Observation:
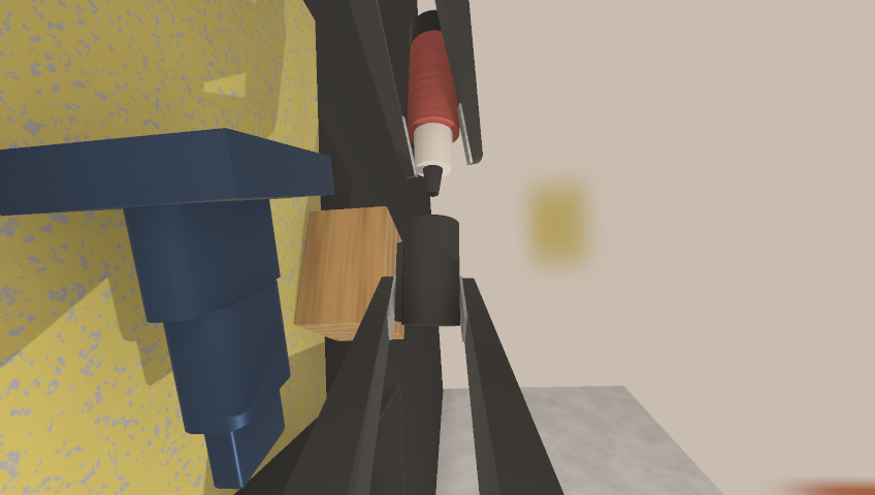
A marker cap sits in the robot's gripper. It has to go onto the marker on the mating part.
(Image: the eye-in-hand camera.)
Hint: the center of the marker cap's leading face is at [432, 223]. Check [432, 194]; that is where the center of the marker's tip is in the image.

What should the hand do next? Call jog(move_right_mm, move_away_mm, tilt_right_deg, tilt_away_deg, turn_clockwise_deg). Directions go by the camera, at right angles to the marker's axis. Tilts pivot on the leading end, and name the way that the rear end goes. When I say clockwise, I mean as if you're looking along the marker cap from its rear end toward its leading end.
jog(0.0, 0.0, 0, 0, 0)

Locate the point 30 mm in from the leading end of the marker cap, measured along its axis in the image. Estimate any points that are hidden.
[431, 309]

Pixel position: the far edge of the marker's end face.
[432, 196]

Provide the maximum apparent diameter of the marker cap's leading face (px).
54 px

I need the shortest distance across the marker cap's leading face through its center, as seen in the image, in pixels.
18 px

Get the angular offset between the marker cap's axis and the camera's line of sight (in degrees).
71 degrees

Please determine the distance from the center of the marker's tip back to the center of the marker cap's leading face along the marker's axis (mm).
11 mm

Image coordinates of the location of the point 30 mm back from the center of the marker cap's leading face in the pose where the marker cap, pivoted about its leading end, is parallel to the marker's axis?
[431, 309]

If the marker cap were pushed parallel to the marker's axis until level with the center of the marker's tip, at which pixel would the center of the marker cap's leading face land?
[432, 194]

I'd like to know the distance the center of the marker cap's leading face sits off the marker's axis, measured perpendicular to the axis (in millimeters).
0 mm
